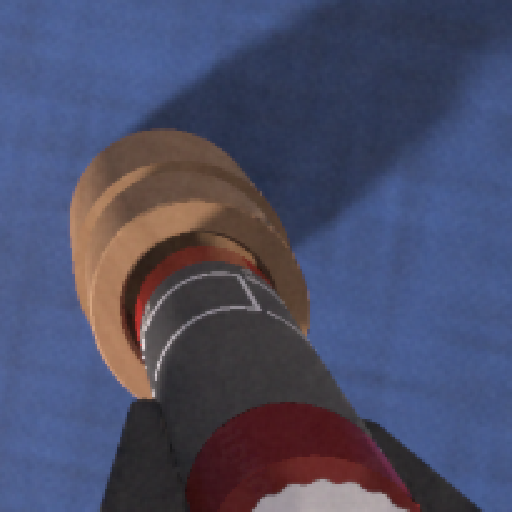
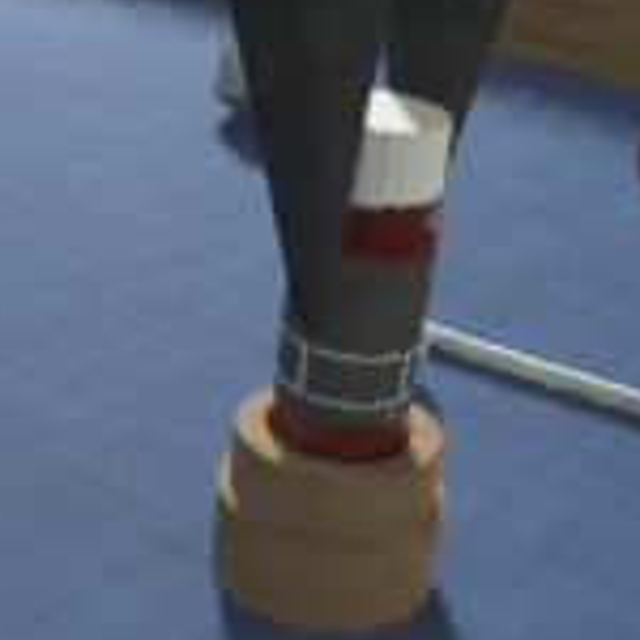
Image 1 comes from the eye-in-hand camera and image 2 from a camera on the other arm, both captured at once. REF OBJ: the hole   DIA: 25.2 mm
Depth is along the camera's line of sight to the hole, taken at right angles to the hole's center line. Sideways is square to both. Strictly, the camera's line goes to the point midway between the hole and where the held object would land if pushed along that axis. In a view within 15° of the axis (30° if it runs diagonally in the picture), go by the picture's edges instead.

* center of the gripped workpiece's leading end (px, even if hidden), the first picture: (204,311)
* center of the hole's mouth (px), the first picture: (199,310)
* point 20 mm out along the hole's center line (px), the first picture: (238,403)
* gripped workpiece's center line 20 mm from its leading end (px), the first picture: (244,402)
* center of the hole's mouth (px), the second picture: (339,425)
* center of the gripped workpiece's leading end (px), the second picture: (338,425)
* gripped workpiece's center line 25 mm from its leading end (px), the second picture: (356,294)
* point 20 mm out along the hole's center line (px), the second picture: (352,321)
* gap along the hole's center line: 0.4 mm
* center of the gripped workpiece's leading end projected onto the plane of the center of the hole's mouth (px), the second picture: (337,427)
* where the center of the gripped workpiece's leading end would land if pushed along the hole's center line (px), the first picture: (203,310)

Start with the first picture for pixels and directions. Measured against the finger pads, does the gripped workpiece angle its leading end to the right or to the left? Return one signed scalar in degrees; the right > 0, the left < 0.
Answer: 0.0
